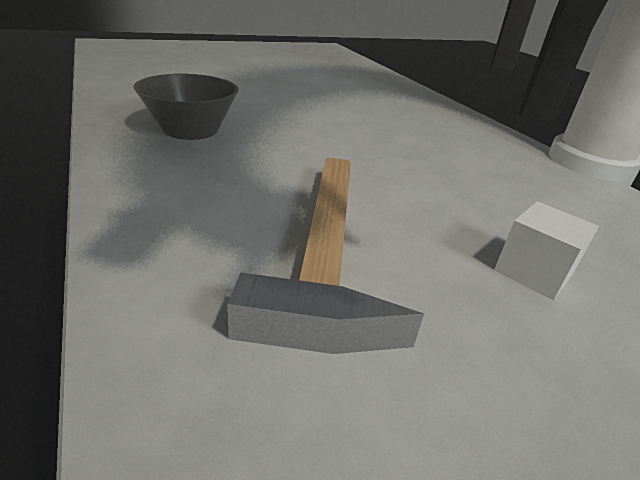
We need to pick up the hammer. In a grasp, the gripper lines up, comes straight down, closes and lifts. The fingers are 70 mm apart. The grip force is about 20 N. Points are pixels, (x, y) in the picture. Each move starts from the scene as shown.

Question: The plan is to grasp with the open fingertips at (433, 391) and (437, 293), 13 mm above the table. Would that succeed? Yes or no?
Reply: No

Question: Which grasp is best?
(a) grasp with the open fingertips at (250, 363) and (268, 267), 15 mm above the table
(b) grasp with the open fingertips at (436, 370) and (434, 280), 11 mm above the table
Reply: (a)

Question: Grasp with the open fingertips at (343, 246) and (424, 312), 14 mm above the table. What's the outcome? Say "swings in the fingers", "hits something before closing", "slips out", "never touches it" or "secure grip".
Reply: hits something before closing

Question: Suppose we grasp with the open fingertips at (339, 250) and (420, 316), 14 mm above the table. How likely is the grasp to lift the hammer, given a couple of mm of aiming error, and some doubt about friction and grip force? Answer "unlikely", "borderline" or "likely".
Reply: unlikely
